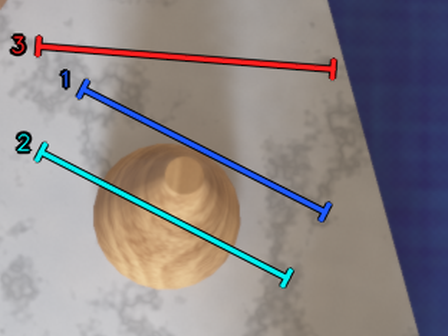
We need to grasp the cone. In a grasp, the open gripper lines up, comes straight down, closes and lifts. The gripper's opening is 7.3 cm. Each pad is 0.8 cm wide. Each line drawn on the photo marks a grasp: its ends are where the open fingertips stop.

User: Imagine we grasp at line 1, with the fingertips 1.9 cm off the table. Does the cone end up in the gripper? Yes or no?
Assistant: No
